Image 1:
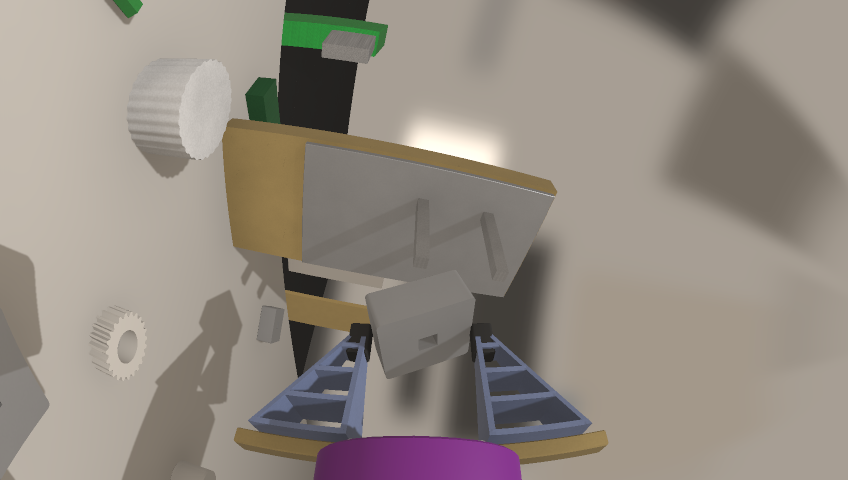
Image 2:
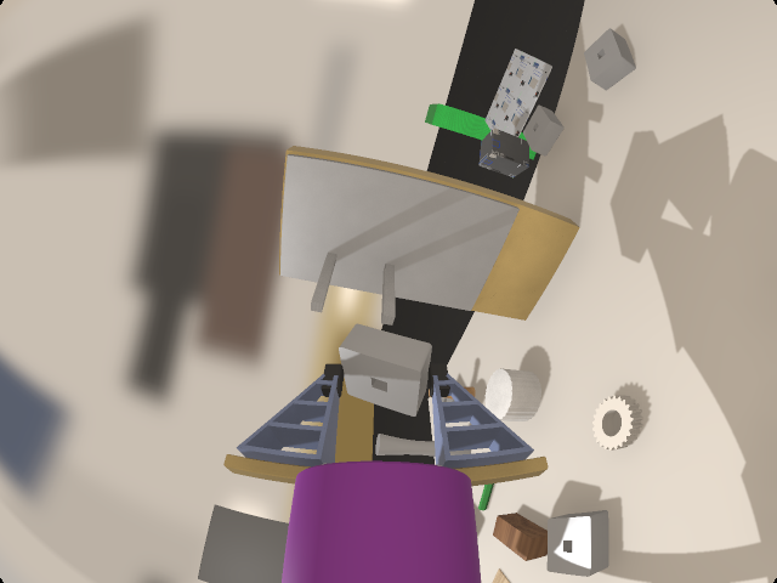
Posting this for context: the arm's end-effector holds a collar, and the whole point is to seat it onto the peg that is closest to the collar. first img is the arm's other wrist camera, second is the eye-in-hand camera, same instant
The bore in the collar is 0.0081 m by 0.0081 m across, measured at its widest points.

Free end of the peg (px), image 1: [421, 262]
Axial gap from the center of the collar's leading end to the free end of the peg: 30.7 mm
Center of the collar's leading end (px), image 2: [392, 359]
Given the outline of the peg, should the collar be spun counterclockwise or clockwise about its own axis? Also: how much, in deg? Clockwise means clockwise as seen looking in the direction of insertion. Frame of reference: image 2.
Clockwise, 13.9°
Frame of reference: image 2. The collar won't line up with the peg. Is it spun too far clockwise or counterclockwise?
It's spun 13.9° too far counterclockwise.
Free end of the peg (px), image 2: [388, 320]
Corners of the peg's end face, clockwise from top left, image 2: [383, 315], [395, 317], [392, 325], [381, 323]
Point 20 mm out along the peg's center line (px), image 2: [387, 345]
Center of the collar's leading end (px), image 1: [413, 312]
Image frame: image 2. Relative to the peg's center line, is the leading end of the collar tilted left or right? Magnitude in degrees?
Right, 21.6°
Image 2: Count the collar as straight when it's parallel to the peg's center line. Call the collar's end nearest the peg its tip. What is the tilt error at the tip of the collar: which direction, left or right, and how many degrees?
Right, 21.6°
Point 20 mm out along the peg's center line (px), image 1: [420, 292]
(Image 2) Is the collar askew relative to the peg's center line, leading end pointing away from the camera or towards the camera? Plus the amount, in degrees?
Away, 0.5°
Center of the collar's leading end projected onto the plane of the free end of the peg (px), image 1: [415, 264]
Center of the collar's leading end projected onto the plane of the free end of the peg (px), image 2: [392, 318]
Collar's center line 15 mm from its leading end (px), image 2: [380, 382]
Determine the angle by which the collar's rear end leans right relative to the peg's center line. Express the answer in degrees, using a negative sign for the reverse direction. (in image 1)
21.6
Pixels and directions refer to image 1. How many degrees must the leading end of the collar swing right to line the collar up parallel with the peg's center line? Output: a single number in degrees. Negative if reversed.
21.6
